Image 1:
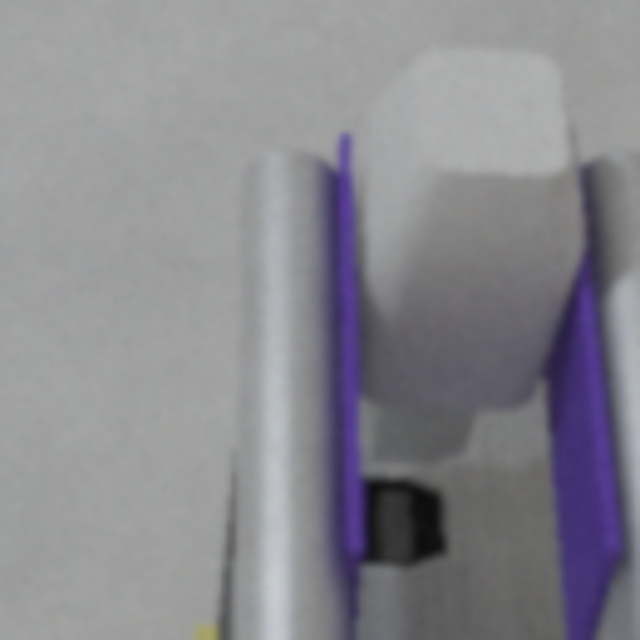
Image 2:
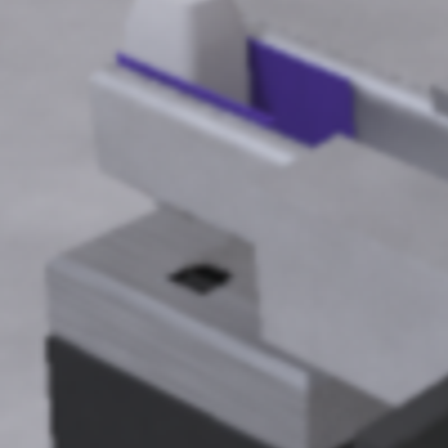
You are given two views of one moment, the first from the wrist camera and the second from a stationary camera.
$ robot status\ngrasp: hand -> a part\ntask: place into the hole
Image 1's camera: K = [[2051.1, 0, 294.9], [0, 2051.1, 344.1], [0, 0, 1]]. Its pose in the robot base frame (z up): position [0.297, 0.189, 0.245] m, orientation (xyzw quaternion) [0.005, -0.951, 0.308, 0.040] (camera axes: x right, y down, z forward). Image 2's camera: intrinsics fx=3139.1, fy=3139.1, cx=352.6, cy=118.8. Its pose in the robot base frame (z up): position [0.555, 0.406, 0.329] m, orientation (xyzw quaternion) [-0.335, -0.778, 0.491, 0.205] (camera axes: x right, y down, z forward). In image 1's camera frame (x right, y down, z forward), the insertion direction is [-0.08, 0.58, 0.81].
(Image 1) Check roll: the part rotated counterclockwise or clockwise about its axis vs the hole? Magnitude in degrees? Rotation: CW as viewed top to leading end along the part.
Clockwise, 1°
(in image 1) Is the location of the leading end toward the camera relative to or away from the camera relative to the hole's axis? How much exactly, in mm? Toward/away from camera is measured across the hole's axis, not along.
Away, 2.0 mm
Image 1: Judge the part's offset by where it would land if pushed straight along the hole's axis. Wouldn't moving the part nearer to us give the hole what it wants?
Yes
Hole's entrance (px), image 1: (397, 521)
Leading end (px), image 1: (415, 421)
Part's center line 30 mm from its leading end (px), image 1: (478, 162)
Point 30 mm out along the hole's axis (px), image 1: (451, 292)
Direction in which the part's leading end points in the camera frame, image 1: [-0.09, 0.58, 0.81]
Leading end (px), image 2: (190, 205)
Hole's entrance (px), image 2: (202, 278)
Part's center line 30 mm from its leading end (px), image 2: (185, 19)
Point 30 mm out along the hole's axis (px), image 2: (195, 94)
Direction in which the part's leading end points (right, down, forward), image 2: [0.00, 0.90, 0.43]
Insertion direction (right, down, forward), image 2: [0.01, 0.90, 0.43]
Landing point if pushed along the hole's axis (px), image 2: (192, 273)
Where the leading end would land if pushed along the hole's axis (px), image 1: (397, 499)
